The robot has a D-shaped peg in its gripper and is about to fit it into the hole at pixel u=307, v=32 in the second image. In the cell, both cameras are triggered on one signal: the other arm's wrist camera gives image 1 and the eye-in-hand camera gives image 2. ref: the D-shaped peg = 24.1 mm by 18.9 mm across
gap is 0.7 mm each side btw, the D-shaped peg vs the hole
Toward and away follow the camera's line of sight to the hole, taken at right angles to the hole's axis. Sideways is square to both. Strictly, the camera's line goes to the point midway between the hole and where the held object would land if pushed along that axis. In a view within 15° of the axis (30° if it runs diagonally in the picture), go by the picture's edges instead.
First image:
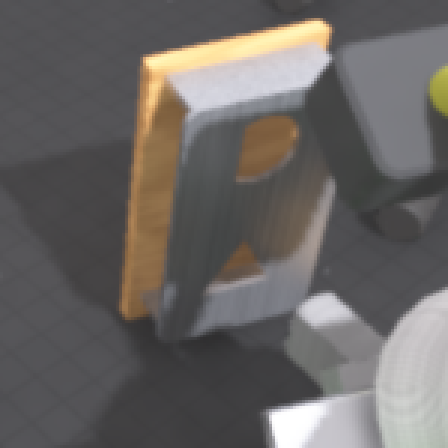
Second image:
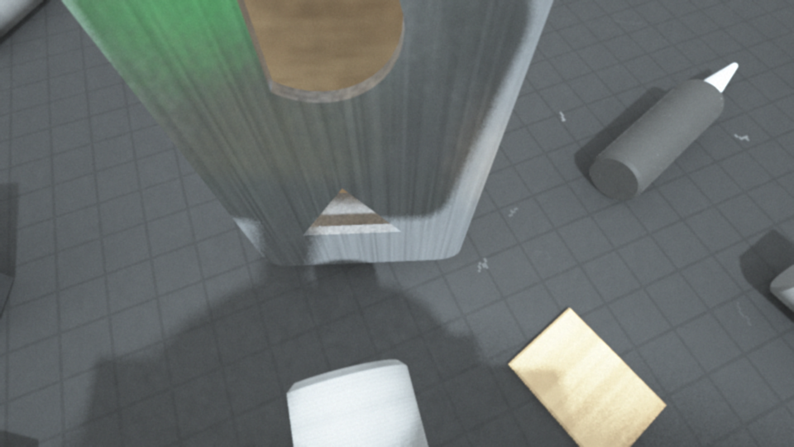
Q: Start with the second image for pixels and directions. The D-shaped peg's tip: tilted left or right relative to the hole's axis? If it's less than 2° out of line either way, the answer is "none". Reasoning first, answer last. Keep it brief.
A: Tip at (339, 377)
10 mm back along its center line: (351, 440)
If it were straight, that would be at (337, 443)
The difference has a component of 13.1 px right
At about 6.14 px/mm, that's 13.1 / 6.14 = 2.1 mm
Its rear end leans asin(2.1 / 10) = 12° that way, so its tip points left
So: left
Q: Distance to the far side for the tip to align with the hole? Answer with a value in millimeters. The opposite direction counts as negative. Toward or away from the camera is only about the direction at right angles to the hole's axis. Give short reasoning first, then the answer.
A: The second image: tip at (339, 377), hole at (307, 32)
The first image: tip at (303, 320), hole at (262, 150)
Let g be the gap along the axis, d the offset away from the second image's camera, and s the offset to the right in the second image
s ≈ 6.7 mm
In the second image it looks 53.6 mm out along the axis: 0.62 g + 0.78 d - 0.07 s = 53.6
In the first image it looks -23.6 mm across the axis (right is positive): -0.73 d + 0.68 s = -23.6
Solving: g = 38.7 mm, d = 38.6 mm
So: -38.6
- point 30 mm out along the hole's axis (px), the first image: (312, 209)
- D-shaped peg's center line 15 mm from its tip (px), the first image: (337, 352)
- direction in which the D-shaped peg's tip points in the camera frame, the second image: [-0.26, -0.87, 0.42]
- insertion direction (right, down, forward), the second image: [-0.05, -0.89, 0.45]
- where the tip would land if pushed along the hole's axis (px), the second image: (342, 189)
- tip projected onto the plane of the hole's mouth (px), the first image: (244, 240)
